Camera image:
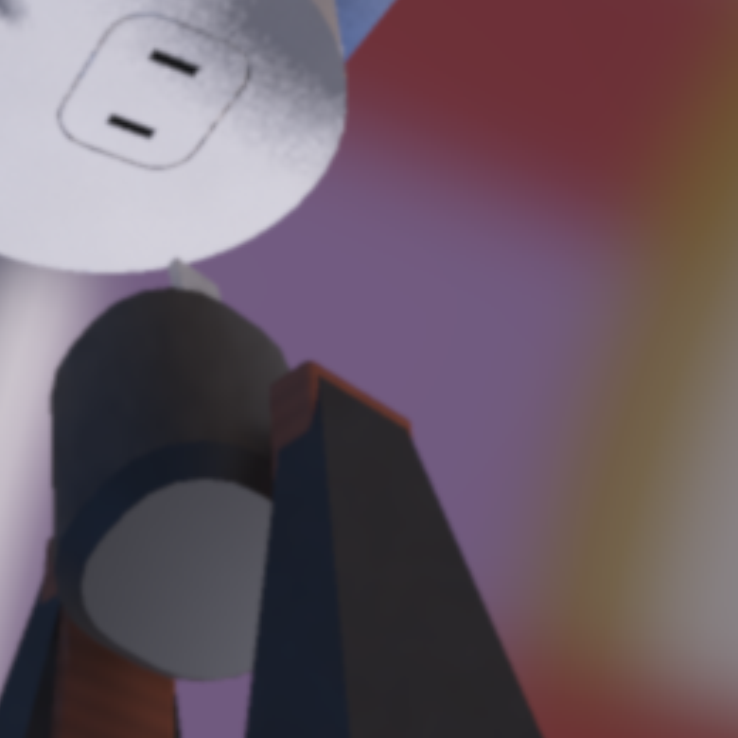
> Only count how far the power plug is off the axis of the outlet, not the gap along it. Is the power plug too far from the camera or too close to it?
Too far from the camera, by 1.9 mm.
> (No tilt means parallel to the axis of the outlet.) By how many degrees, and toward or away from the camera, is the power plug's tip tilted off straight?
24 degrees, away from the camera.
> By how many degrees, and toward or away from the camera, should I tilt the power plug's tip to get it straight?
24 degrees, toward the camera.
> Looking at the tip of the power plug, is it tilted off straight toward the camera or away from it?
Away
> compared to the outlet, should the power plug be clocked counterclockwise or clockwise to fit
counterclockwise
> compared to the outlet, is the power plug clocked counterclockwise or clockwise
clockwise
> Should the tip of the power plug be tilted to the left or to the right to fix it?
The tip should be tilted to the right.
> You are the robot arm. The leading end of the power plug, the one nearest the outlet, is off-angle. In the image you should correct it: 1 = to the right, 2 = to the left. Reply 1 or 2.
1
